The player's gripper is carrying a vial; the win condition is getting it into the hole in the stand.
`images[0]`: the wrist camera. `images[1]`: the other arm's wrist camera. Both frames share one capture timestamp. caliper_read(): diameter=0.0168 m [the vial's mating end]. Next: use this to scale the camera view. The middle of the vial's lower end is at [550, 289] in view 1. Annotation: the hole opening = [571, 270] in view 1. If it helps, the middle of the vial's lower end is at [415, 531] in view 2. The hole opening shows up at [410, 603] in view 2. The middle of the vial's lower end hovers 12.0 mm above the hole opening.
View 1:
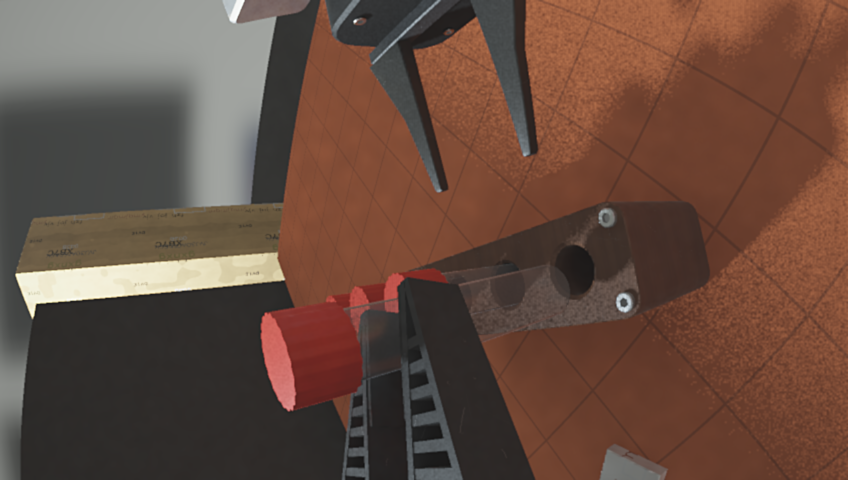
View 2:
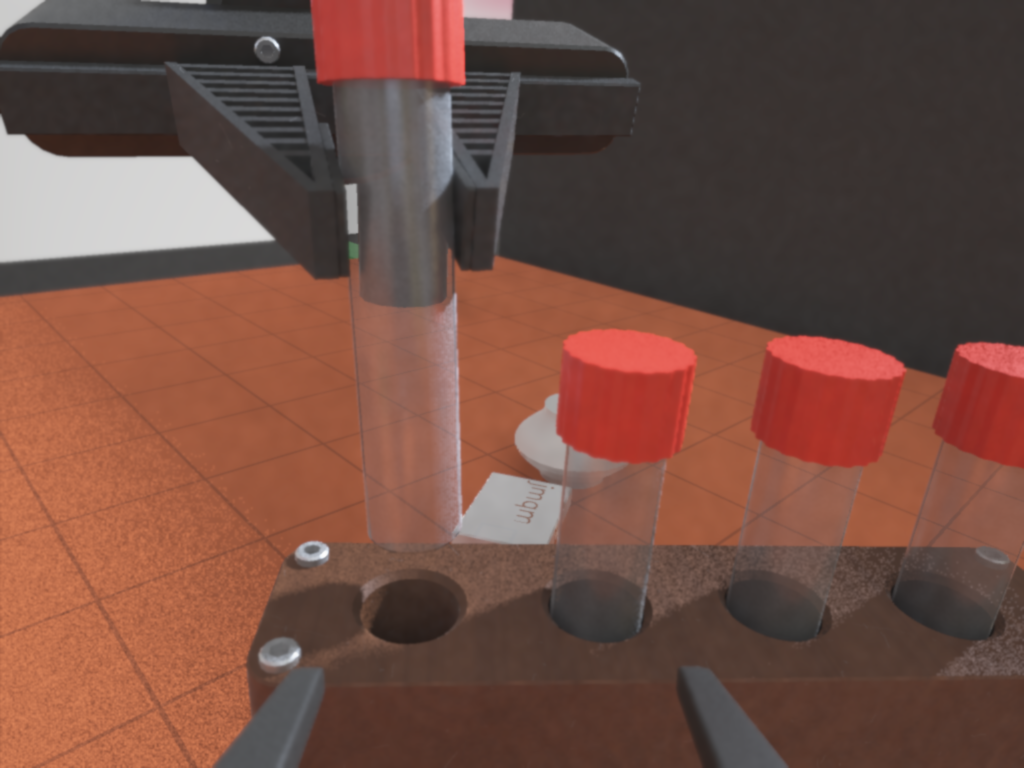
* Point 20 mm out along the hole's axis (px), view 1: [532, 277]
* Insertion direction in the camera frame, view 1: [0.84, -0.07, 0.54]
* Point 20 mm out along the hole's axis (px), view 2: [411, 507]
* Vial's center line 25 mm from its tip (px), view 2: [408, 400]
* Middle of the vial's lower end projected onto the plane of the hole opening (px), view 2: [414, 586]
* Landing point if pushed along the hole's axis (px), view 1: [573, 284]

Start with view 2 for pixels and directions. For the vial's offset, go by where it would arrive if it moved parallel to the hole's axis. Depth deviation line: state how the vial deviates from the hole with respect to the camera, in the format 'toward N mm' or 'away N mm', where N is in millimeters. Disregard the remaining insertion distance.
away 5 mm

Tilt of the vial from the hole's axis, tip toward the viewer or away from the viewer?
Toward

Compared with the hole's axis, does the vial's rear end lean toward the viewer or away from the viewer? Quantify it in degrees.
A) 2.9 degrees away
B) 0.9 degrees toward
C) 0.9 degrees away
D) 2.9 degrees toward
A
